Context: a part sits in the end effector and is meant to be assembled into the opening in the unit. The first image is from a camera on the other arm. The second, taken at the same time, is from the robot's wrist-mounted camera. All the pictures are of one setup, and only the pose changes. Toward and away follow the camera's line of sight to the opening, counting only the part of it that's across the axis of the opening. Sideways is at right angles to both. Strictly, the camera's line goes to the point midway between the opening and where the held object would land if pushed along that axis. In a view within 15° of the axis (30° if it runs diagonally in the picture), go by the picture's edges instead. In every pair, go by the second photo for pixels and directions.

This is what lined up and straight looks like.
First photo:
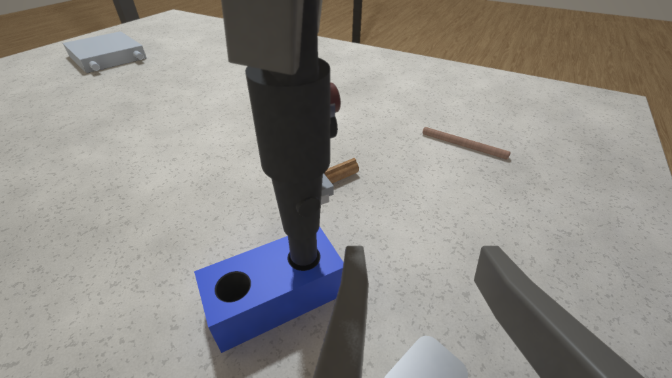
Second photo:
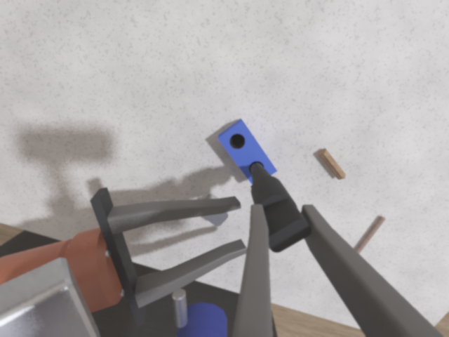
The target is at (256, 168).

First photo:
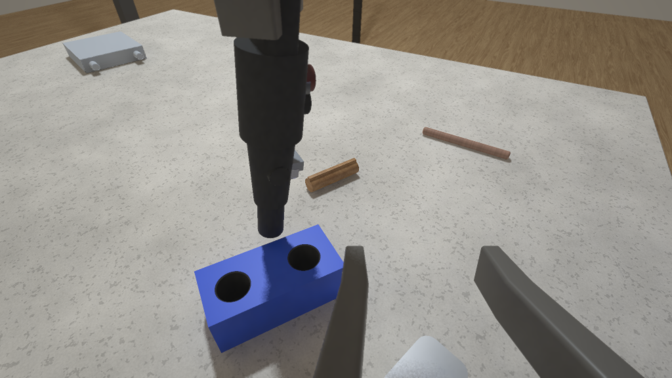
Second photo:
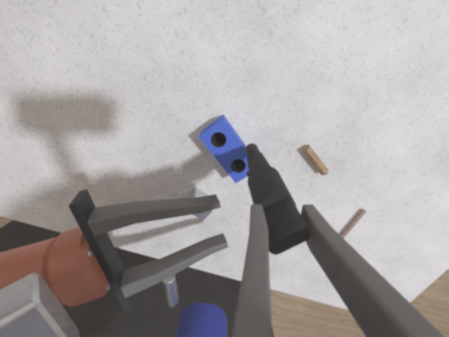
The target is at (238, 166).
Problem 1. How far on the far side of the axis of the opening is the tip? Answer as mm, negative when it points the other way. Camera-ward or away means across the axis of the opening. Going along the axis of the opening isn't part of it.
-14.1
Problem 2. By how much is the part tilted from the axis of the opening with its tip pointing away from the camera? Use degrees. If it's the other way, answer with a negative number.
-7

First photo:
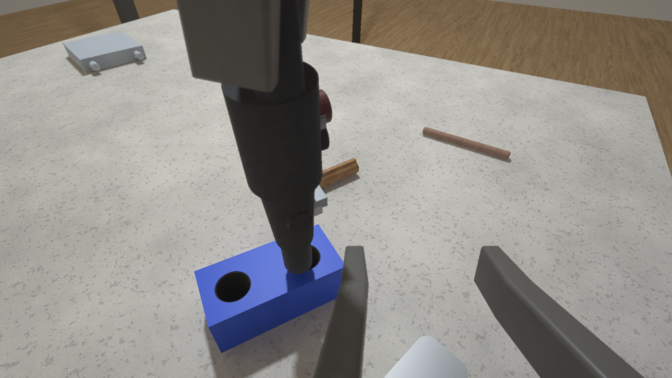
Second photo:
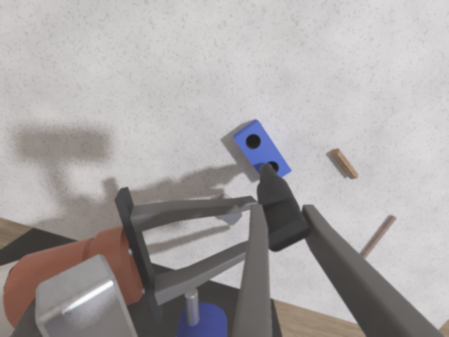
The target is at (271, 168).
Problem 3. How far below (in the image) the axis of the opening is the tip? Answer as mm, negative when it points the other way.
-0.9
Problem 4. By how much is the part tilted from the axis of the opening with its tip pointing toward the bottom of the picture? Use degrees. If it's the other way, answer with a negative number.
0

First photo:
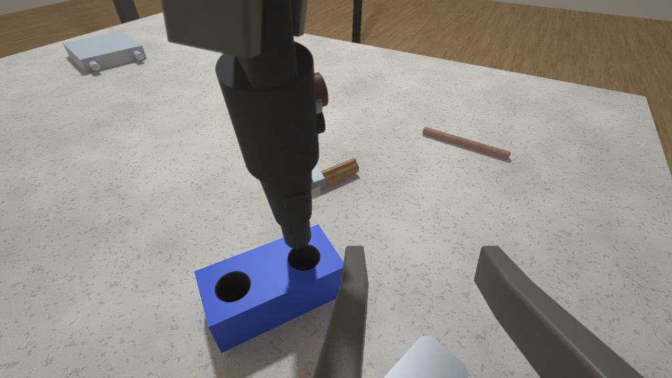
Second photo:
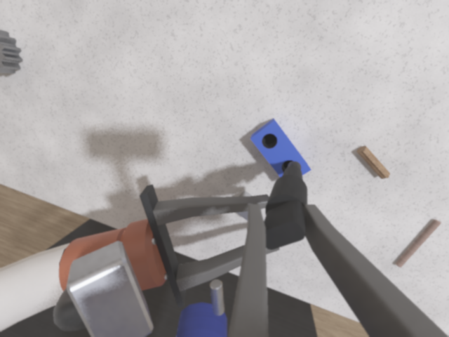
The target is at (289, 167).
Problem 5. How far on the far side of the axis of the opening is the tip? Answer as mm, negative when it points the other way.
-1.6

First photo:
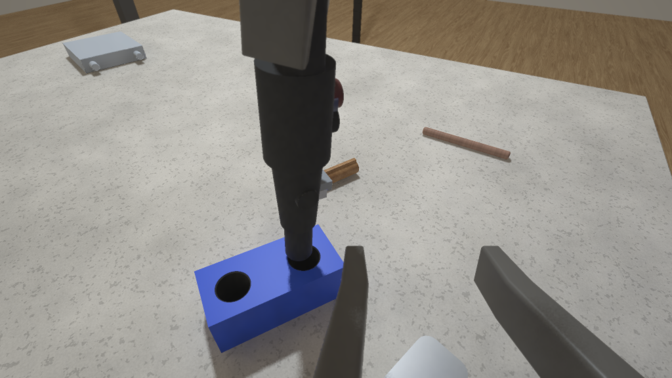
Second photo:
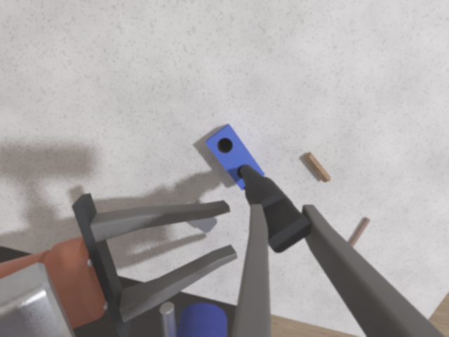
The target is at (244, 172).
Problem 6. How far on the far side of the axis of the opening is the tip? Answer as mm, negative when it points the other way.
-1.4
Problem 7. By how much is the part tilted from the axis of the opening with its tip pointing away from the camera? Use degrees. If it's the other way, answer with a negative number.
-3

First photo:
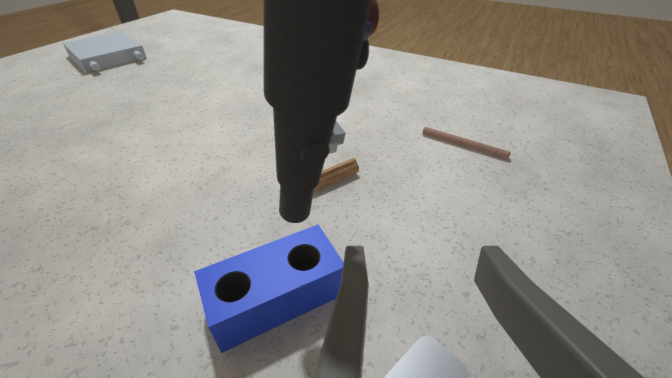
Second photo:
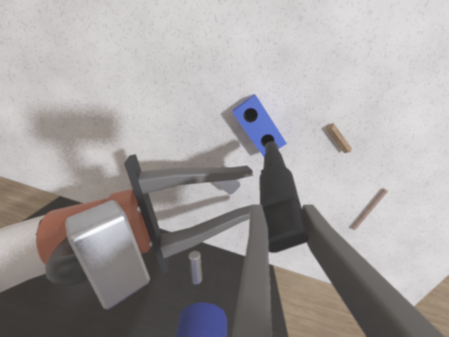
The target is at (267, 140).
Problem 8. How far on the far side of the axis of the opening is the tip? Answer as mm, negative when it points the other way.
-2.1
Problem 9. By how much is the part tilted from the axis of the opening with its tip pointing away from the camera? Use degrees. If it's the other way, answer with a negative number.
-5
